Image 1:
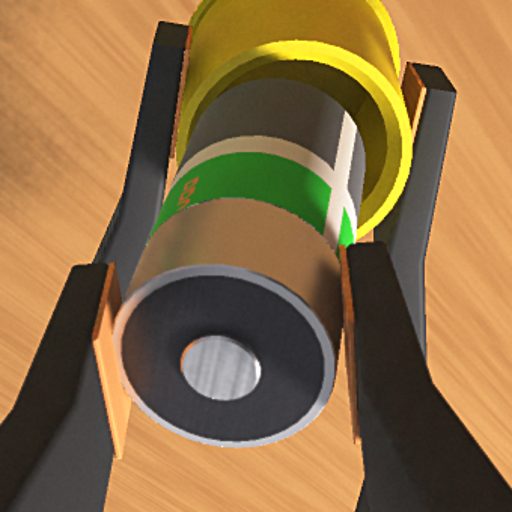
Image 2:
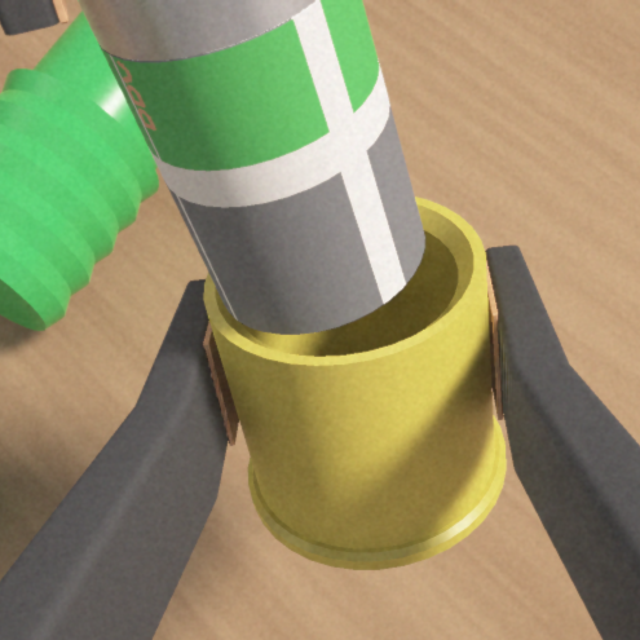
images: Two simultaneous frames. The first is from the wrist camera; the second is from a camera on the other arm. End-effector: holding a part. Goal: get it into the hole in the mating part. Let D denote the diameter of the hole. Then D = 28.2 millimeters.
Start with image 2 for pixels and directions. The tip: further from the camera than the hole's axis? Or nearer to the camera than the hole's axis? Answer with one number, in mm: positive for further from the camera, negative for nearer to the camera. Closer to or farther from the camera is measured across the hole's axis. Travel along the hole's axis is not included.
0.0
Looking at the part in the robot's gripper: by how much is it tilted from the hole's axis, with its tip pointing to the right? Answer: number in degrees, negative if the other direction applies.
8
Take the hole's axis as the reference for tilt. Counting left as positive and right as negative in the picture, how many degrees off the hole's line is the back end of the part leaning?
8°
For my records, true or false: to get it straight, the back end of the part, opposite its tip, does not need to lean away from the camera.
False
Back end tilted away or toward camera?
toward
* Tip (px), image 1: [277, 160]
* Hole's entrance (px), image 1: [293, 155]
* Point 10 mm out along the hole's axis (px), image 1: [295, 186]
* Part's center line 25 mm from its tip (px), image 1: [253, 248]
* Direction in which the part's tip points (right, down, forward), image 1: [0.17, -0.60, 0.78]
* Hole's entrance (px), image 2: [343, 269]
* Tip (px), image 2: [321, 261]
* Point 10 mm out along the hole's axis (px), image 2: [331, 200]
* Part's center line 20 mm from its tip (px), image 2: [269, 122]
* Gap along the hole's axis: 1.8 mm
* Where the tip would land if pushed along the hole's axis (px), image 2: [323, 273]
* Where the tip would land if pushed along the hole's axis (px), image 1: [277, 155]
